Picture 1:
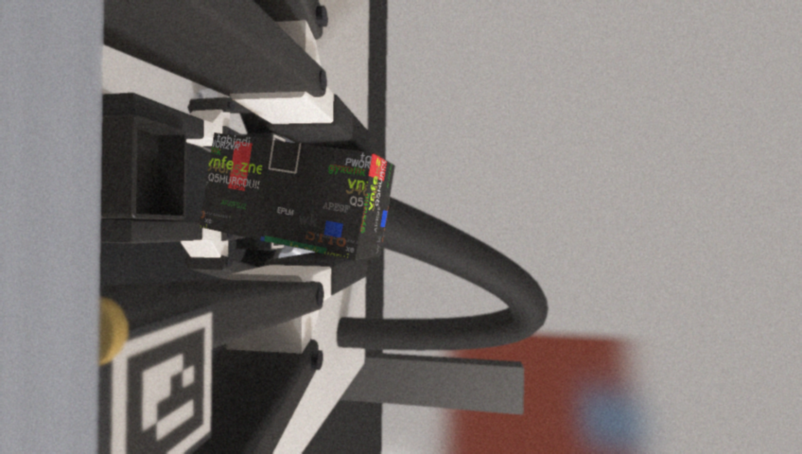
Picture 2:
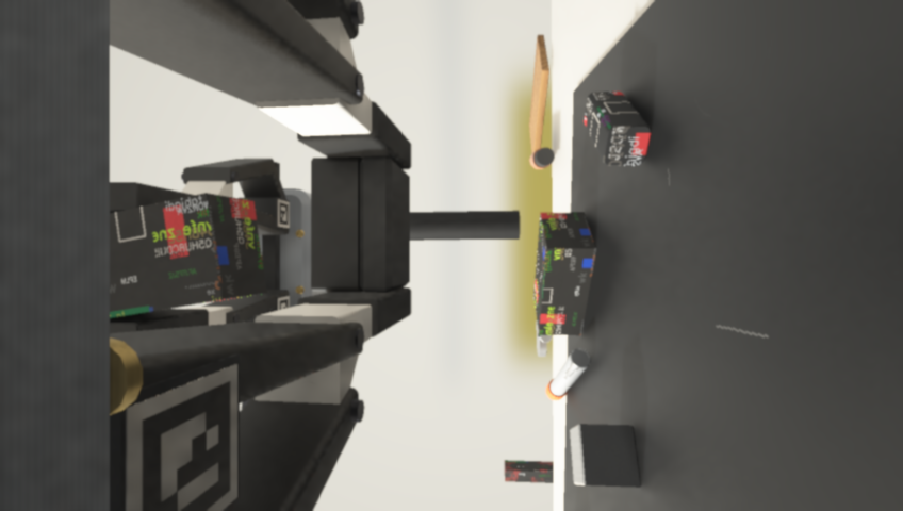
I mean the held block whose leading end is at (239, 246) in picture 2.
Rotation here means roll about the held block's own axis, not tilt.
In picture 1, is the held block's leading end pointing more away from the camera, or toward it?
Away
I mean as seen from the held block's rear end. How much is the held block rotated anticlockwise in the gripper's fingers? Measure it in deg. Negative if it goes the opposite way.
0
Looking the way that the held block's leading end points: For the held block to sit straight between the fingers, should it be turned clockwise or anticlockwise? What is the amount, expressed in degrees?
0 deg
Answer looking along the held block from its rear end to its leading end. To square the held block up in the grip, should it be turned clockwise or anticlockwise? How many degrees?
0 deg
